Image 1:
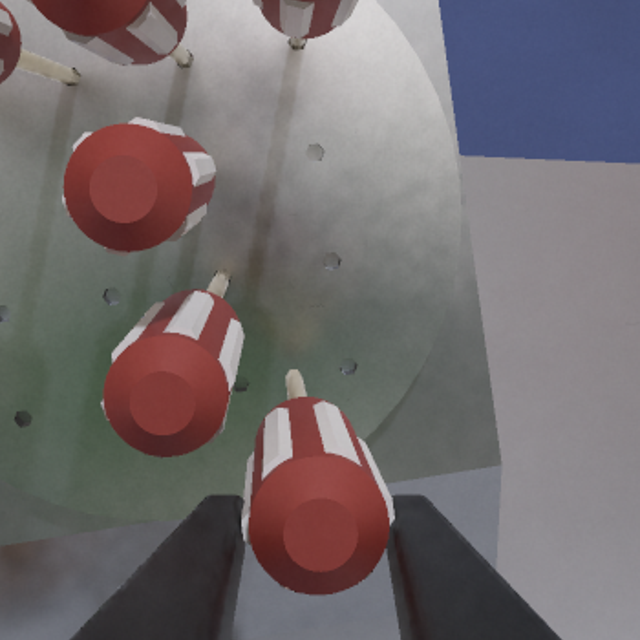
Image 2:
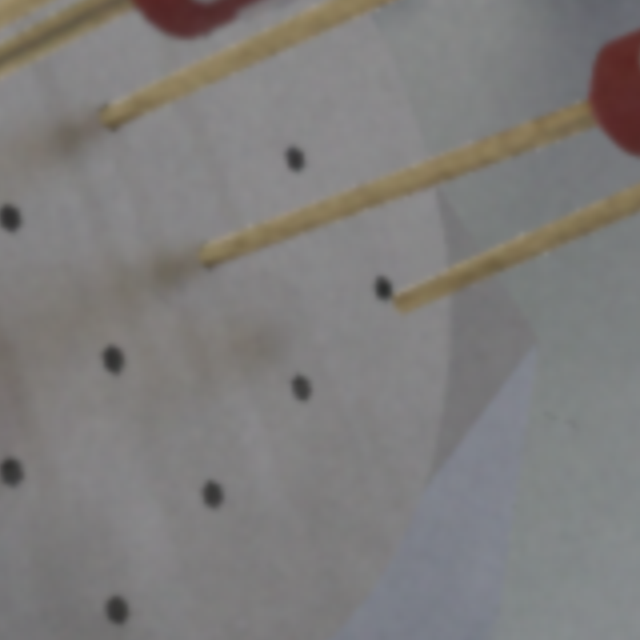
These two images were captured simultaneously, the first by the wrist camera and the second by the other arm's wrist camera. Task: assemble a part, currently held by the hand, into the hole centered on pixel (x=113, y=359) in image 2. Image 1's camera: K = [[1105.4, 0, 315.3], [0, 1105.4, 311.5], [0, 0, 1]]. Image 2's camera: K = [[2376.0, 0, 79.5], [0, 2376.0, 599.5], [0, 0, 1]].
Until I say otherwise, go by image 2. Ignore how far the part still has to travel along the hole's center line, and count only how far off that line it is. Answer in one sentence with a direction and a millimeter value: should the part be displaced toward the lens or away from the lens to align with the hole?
It should be displaced 37.0 mm toward the lens.
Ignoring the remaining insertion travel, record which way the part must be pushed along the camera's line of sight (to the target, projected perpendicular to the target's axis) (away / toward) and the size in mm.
Toward, 37.0 mm
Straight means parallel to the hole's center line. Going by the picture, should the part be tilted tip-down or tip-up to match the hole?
tip-up
